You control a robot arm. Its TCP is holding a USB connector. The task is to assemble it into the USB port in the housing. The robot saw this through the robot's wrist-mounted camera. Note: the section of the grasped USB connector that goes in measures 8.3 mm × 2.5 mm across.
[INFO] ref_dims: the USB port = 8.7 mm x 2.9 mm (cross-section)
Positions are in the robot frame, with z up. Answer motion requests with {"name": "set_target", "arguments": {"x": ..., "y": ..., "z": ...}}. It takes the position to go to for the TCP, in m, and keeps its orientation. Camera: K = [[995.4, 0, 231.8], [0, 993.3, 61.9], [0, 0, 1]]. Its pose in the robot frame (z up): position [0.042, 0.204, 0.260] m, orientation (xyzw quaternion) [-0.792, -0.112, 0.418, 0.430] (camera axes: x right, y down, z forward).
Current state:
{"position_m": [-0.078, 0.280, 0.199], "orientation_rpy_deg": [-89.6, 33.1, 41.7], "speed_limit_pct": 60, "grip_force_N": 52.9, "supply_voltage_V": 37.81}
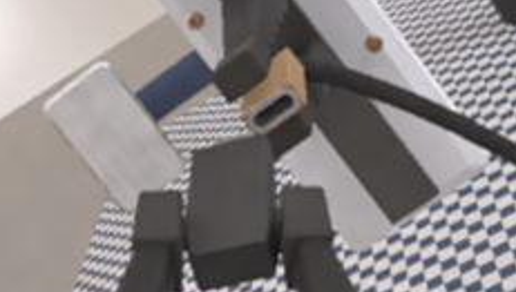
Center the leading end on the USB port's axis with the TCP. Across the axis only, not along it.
{"name": "set_target", "arguments": {"x": -0.071, "y": 0.286, "z": 0.200}}
